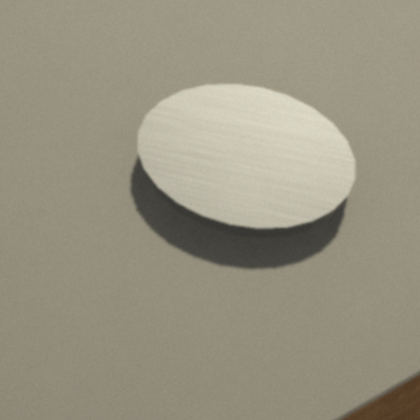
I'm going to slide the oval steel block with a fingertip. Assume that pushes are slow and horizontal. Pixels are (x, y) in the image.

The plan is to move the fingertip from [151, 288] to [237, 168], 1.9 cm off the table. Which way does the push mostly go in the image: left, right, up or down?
up

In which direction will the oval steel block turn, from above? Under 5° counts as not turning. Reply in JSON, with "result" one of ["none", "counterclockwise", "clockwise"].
{"result": "none"}
